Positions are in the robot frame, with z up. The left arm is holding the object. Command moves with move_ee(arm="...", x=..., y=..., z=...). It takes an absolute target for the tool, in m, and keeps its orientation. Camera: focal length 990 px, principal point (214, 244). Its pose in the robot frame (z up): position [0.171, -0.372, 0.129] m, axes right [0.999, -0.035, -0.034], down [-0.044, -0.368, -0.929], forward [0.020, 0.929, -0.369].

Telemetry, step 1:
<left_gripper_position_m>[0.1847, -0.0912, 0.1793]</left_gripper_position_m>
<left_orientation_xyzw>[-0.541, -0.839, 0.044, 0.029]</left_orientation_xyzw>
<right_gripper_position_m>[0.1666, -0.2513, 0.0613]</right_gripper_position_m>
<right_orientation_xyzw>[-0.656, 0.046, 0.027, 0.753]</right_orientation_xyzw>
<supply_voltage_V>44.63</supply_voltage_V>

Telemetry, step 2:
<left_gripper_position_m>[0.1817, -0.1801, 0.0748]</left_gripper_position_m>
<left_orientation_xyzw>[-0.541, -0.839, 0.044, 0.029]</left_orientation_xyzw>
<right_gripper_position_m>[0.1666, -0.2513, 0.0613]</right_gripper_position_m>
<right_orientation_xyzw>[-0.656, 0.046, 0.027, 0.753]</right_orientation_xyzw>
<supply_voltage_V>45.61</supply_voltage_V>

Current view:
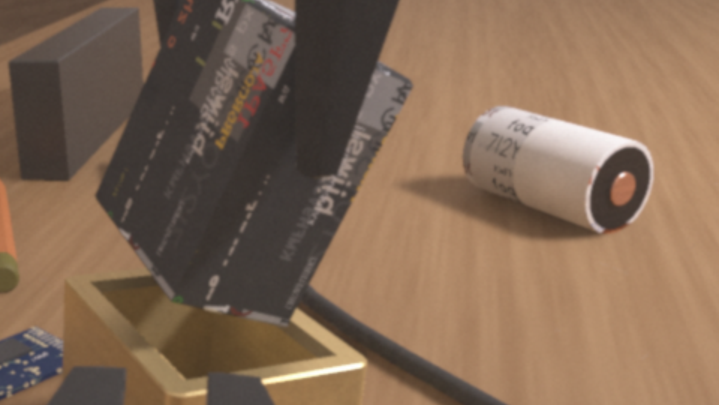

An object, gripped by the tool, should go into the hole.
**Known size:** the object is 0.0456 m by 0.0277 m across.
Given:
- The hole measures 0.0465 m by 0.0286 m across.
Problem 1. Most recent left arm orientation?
[-0.541, -0.839, 0.044, 0.029]
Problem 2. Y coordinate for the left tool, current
-0.1801 m
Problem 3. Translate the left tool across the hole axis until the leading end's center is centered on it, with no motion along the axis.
move_ee(arm="left", x=0.1865, y=-0.1865, z=0.0746)
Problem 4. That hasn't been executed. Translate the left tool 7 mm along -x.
move_ee(arm="left", x=0.1747, y=-0.1801, z=0.0748)
